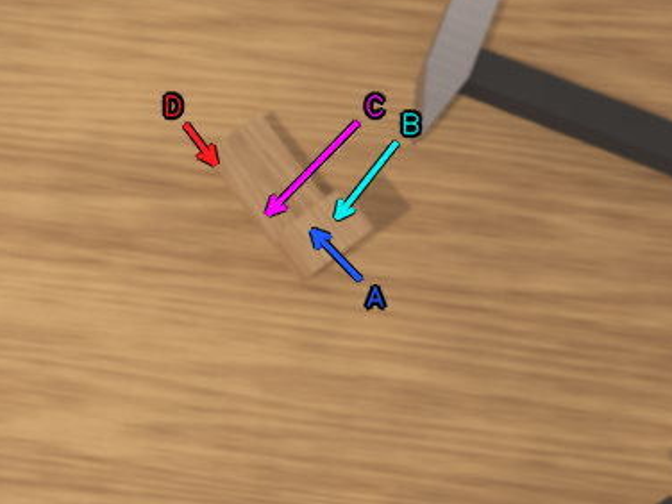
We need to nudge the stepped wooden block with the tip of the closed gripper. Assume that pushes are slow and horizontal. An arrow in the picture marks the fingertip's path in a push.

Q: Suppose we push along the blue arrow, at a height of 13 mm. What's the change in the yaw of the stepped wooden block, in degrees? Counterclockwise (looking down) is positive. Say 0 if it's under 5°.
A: 0
